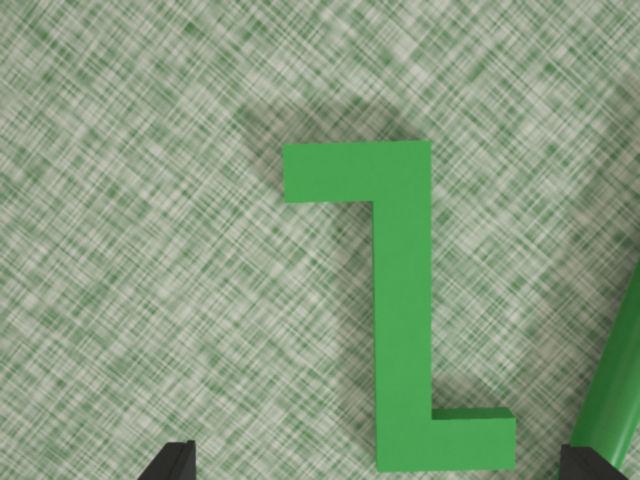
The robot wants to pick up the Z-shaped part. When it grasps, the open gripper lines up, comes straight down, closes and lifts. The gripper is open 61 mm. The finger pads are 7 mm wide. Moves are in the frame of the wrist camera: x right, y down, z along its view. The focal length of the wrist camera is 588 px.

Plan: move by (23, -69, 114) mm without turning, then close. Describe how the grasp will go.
A finger hits the Z-shaped part on the way in.

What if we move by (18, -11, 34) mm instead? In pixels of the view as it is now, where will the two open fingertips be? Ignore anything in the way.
(306, 356) and (576, 359)
